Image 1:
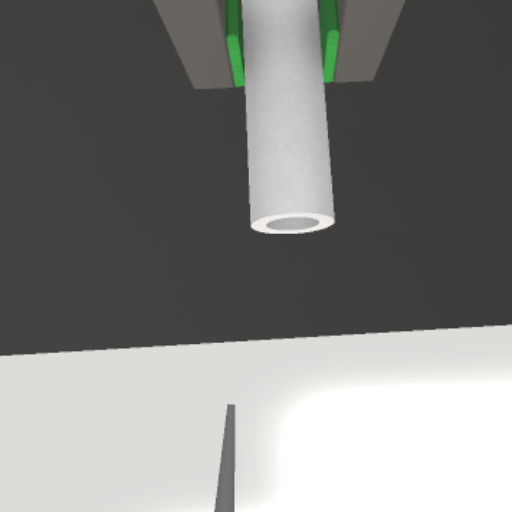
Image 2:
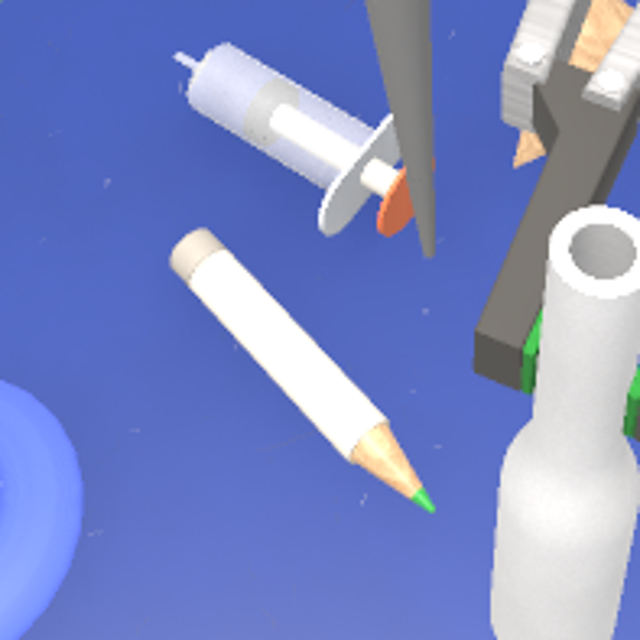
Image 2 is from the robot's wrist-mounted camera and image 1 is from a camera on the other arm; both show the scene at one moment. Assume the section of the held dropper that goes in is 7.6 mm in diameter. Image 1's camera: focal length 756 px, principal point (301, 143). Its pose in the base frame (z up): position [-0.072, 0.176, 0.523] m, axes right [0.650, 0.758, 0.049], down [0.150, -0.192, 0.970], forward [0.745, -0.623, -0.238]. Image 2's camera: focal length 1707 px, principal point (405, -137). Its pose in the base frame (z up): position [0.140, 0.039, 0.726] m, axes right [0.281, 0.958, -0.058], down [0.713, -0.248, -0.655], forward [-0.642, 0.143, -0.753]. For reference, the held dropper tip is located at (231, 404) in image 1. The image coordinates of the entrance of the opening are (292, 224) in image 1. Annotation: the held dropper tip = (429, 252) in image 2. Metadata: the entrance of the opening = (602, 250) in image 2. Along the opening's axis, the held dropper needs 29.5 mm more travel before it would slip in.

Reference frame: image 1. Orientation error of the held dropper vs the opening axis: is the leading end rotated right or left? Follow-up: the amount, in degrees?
5.5° right
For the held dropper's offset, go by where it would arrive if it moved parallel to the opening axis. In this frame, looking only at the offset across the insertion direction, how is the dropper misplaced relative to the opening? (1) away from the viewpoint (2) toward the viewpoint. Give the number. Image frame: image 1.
1
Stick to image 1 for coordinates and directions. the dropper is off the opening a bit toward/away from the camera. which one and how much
away, 29.3 mm
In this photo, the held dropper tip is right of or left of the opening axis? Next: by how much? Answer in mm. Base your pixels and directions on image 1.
13.2 mm left
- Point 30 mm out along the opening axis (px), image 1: (303, 398)
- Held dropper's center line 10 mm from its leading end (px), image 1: (227, 457)
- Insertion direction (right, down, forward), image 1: [-0.06, -0.94, 0.34]
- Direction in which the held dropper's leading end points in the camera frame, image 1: [0.03, -0.94, 0.35]
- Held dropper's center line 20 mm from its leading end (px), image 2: (416, 147)
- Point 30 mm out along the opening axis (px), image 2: (621, 120)
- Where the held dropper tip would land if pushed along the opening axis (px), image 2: (427, 377)
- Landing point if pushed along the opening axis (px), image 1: (227, 260)
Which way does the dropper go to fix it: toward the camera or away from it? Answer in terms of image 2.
Away from the camera, 22.8 mm.
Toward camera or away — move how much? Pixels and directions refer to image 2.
22.8 mm away from the camera.
